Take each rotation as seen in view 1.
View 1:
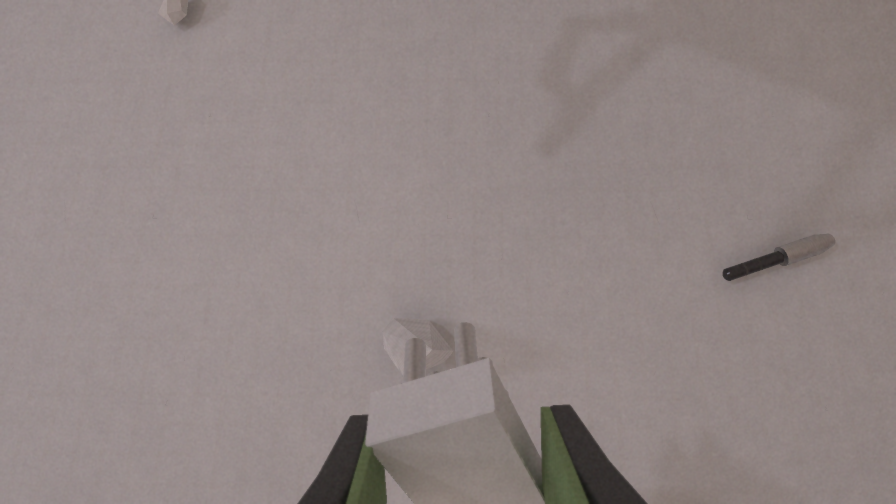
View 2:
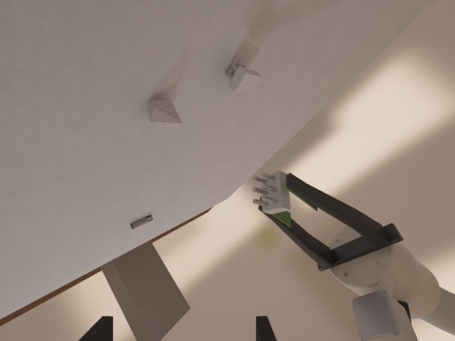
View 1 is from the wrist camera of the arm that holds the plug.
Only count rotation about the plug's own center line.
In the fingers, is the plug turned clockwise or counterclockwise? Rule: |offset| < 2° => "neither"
counterclockwise
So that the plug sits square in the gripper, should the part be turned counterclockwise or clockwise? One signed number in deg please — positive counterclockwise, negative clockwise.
-19
